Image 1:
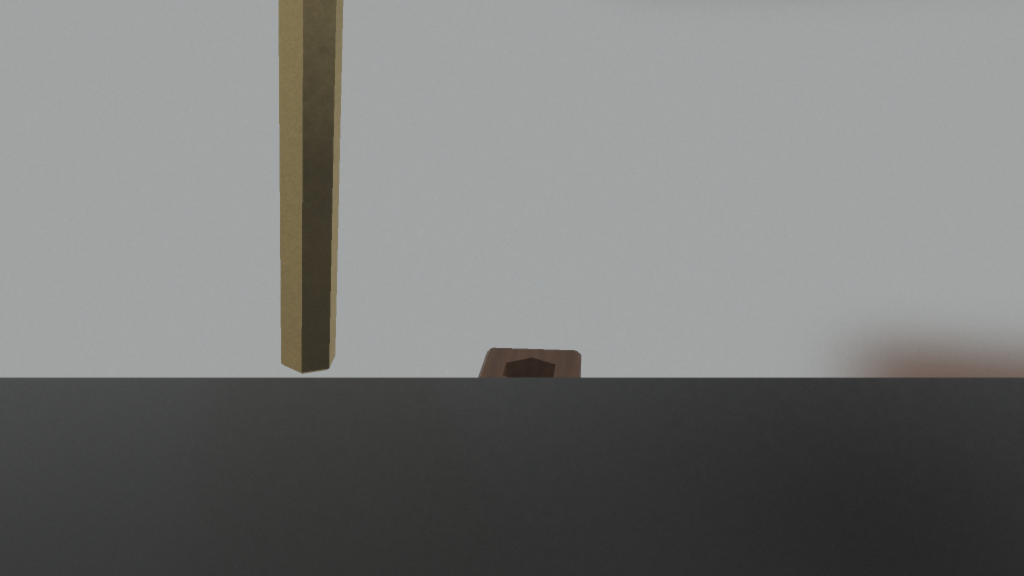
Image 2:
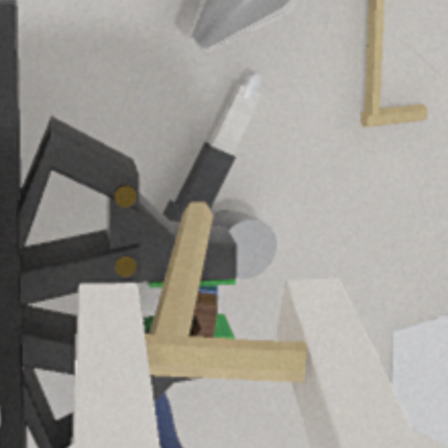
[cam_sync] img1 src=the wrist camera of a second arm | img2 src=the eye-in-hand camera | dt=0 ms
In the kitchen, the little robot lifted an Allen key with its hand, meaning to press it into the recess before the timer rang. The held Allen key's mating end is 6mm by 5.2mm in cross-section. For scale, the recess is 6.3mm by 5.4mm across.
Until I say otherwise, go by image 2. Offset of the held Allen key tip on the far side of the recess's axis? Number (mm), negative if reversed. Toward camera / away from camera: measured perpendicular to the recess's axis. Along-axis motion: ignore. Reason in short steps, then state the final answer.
Image 2: tip at [198, 214], recess at [186, 327]
Image 1: tip at [308, 362], recess at [529, 369]
Let g be the gap along the axis, d the offset away from image 2's camera, and s the offset to the right in image 2
s ≈ -0.6 mm
In image 2 it looks -22.6 mm out along the axis: 0.34 g + 0.94 d = -22.6
In image 1 it looks 1.1 mm out along the axis: 0.9 g - 0.04 d + 0.44 s = 1.1
Solving: g = 0.4 mm, d = -24.2 mm
=> -24.2
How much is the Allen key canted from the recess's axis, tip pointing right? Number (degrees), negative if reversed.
2
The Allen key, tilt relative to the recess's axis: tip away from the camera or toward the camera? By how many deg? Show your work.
If it were straight, the Allen key would be seen about 14° from end-on
It's seen about 21° from end-on
Its back end leans 21 - 14 = 7° away from the camera, so its tip points toward the camera
=> 7° toward
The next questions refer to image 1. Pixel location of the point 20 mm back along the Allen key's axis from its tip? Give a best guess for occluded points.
[309, 186]
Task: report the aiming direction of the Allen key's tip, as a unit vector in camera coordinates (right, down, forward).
[-0.11, 0.91, 0.39]
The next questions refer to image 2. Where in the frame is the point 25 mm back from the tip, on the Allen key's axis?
[186, 264]
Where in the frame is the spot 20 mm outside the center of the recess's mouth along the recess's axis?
[181, 363]
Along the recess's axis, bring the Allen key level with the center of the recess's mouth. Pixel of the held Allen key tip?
[198, 213]
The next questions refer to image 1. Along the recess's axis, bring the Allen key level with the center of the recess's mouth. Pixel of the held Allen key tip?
[309, 366]
